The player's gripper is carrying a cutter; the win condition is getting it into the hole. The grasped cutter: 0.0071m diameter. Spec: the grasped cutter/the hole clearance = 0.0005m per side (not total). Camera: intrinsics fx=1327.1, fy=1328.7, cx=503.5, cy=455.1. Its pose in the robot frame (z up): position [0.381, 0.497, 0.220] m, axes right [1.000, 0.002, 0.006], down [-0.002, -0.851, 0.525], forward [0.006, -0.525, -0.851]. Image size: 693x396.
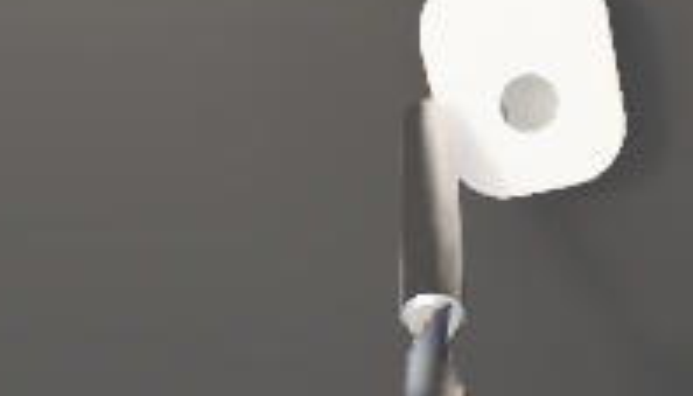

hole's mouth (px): (529, 104)
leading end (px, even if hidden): (428, 120)
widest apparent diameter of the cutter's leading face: 43 px
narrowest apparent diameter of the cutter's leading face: 37 px
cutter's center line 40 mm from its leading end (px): (432, 322)
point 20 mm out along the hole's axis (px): (532, 154)
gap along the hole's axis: 2.3 mm
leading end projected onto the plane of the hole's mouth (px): (429, 114)
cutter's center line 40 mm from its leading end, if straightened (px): (412, 237)
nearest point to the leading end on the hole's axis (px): (529, 109)
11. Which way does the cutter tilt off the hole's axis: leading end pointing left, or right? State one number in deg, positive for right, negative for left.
-3
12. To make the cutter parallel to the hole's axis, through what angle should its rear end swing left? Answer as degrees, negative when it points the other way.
3
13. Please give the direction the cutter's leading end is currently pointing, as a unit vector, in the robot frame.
[-0.05, 0.27, -0.96]
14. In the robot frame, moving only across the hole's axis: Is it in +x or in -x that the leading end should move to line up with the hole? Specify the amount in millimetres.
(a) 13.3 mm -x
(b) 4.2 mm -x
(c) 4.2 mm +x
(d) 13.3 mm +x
d
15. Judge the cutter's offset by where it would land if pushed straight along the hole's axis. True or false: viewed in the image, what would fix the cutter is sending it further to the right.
True
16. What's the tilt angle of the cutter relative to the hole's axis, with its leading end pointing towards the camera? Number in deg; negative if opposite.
15
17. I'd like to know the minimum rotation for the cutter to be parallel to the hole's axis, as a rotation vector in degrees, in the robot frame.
[-15, -3, 0]
